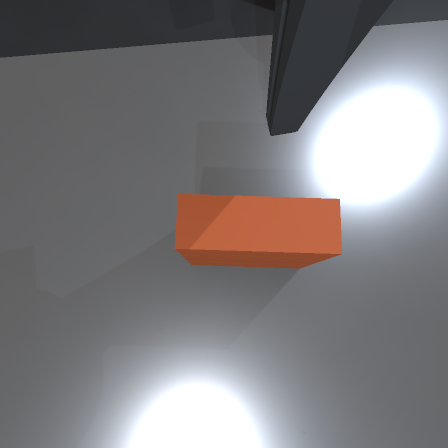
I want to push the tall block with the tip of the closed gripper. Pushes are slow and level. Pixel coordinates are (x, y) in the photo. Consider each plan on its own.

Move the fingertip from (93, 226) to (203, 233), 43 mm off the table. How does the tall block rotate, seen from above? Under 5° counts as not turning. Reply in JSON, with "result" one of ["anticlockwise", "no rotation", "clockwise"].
{"result": "no rotation"}

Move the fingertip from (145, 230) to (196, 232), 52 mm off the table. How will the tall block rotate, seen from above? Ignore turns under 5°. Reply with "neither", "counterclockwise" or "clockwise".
neither

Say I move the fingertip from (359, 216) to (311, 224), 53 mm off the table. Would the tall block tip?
No.

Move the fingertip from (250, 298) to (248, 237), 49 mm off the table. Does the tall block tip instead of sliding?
Yes.

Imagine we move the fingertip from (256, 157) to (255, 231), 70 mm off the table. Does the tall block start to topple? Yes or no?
Yes
